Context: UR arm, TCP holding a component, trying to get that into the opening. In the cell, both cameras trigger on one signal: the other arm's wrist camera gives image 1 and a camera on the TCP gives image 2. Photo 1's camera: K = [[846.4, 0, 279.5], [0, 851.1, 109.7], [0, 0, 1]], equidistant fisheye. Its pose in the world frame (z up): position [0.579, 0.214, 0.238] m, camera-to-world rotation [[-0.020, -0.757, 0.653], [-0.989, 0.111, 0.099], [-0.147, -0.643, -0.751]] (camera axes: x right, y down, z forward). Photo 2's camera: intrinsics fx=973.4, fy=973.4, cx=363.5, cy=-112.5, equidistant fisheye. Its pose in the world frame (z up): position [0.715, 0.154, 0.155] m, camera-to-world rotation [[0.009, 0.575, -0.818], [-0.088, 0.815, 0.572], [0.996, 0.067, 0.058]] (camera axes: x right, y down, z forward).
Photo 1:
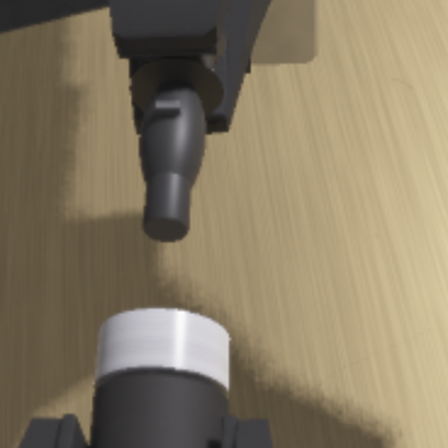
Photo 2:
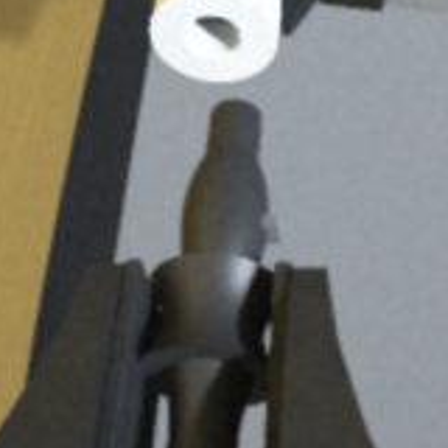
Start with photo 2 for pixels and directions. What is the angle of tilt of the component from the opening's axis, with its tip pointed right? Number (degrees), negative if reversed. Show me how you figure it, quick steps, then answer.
Tip at (236, 115)
30 mm back along its center line: (212, 338)
If it were straight, that would be at (213, 338)
The difference has a component of 0.5 px left
At about 10.21 px/mm, that's 0.5 / 10.21 = 0.0 mm
Its rear end leans asin(0.0 / 30) = 0° that way
=> 0

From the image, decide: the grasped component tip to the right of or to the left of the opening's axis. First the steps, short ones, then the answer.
Tip at (236, 115), opening at (213, 37)
Gap along the axis ≈ 13.5 mm
Pushed straight in, it lands at (245, 36)
Its miss has a component of 31.8 px right
Scale that way ≈ 7.77 px/mm
Offset = 31.8 / 7.77 = 4.1 mm
=> Right
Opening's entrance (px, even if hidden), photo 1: (164, 338)
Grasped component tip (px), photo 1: (165, 230)
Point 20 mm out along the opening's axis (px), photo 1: (172, 207)
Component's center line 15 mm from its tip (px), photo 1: (172, 140)
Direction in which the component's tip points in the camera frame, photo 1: [0.02, 0.76, -0.65]
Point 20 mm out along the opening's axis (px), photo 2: (195, 157)
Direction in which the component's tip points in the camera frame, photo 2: [-0.01, -0.57, 0.82]
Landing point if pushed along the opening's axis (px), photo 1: (159, 324)

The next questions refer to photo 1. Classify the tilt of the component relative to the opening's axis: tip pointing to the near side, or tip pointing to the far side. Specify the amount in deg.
0°
